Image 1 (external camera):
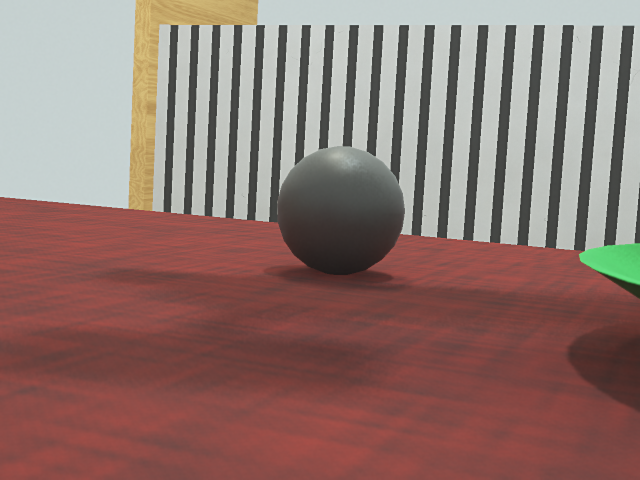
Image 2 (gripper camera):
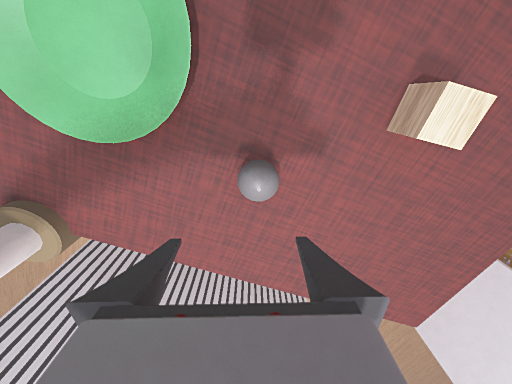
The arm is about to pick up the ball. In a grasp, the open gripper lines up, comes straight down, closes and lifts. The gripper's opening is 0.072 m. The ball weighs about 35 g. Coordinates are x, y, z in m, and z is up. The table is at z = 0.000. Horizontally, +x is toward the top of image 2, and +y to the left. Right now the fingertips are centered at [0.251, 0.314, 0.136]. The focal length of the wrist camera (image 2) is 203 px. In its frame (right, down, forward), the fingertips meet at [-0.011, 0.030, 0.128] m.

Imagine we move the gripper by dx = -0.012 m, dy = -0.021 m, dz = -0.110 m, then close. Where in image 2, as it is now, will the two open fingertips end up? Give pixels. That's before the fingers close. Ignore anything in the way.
[232, 187] and [294, 186]

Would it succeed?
Yes.

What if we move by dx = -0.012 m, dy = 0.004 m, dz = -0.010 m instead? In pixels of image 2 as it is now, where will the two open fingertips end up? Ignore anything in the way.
[183, 244] and [286, 243]

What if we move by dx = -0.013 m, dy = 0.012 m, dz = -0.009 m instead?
[171, 246] and [275, 245]

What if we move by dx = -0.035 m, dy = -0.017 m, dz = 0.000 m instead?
[214, 280] and [315, 278]
